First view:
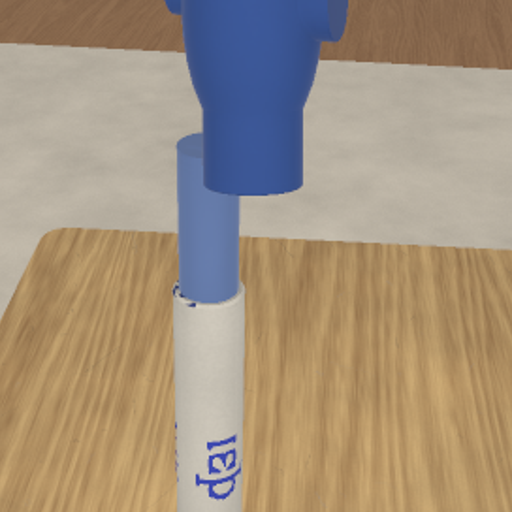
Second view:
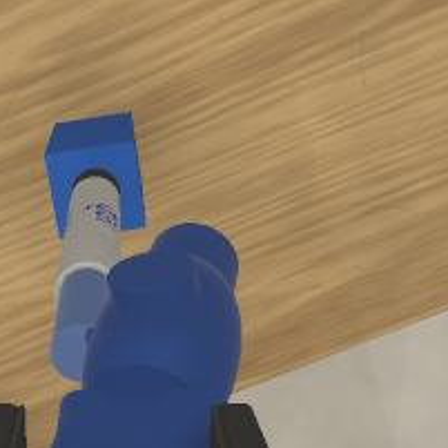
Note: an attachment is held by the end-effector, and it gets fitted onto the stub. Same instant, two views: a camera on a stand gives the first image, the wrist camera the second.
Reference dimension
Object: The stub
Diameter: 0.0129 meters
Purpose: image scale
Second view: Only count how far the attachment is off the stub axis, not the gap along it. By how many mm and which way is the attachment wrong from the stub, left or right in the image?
22.5 mm right
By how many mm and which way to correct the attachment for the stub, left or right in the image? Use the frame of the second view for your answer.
22.5 mm left
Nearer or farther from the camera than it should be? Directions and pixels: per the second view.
nearer
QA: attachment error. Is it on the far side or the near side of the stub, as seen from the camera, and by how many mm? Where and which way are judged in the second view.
Near side, 19.9 mm
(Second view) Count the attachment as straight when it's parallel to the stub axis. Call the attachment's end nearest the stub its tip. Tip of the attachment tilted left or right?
Right
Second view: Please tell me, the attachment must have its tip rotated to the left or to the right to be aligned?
To the left.
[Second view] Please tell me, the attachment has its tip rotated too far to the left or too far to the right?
Too far to the right.
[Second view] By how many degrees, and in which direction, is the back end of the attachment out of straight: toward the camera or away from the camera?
7.0°, away from the camera
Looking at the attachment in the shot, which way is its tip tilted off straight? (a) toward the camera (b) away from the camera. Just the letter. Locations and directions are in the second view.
a
